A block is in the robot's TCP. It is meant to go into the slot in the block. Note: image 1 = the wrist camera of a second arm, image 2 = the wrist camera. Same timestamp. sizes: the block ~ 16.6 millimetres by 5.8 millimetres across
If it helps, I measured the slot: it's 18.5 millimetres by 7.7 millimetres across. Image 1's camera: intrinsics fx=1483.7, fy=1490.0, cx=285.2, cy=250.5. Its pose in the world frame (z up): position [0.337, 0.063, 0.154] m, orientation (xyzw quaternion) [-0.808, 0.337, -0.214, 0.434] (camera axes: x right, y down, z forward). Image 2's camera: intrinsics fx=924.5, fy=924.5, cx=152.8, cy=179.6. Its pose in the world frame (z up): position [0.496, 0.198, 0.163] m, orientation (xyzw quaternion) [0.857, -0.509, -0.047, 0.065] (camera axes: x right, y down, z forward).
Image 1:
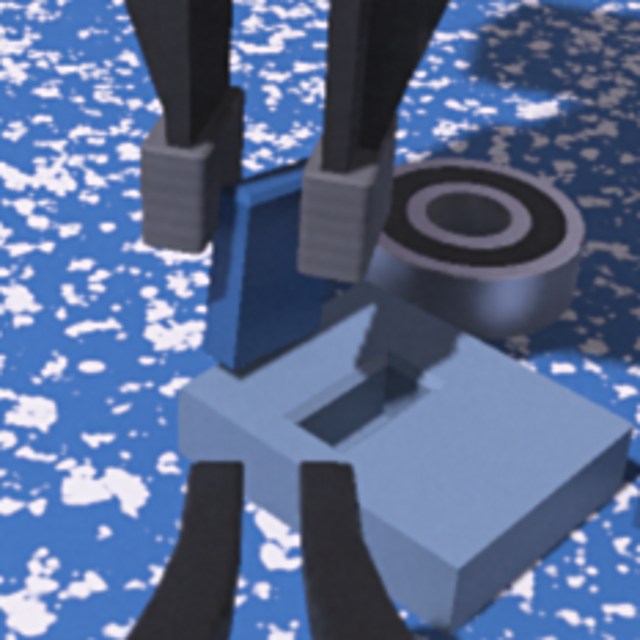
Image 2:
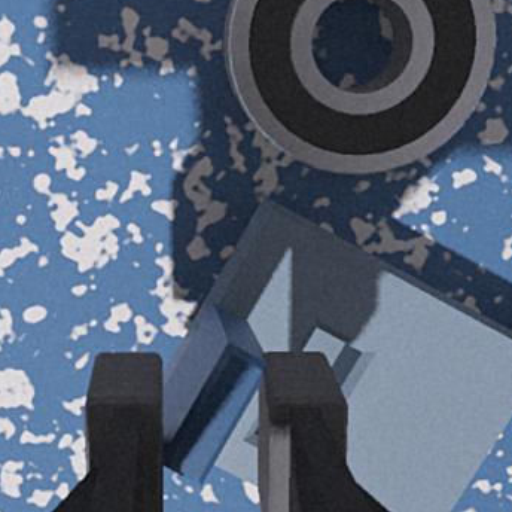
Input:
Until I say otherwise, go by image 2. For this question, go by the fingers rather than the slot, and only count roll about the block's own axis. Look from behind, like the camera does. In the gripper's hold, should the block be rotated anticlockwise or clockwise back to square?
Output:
It should be rotated anticlockwise by 30 degrees.
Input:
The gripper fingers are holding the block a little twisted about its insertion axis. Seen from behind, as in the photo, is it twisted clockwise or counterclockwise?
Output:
Clockwise
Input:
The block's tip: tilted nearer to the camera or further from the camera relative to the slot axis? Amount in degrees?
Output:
further, 5°
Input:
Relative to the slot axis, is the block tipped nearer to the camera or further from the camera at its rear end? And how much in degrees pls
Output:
nearer, 5°
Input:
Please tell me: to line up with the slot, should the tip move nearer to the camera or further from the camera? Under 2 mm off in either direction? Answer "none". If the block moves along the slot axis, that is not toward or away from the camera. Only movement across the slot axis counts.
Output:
further
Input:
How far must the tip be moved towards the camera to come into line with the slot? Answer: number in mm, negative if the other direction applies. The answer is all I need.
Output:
-9.5
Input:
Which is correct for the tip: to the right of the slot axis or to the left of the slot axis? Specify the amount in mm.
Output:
left, 13.7 mm
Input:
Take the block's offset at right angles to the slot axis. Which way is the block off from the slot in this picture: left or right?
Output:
left
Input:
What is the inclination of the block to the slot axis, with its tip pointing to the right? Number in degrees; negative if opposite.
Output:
-3
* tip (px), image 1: (261, 345)
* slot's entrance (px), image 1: (365, 399)
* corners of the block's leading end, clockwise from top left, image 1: (210, 357), (288, 322), (309, 334), (232, 370)
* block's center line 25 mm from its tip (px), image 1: (279, 176)
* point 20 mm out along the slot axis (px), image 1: (379, 269)
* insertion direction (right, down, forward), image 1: [-0.05, 0.84, 0.53]
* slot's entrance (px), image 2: (309, 396)
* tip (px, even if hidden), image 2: (201, 360)
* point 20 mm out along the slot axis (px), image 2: (333, 459)
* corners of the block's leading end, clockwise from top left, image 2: (214, 309), (239, 322), (187, 411), (163, 397)
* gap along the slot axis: 0.9 mm
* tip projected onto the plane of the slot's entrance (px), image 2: (200, 358)
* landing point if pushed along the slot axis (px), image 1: (260, 351)
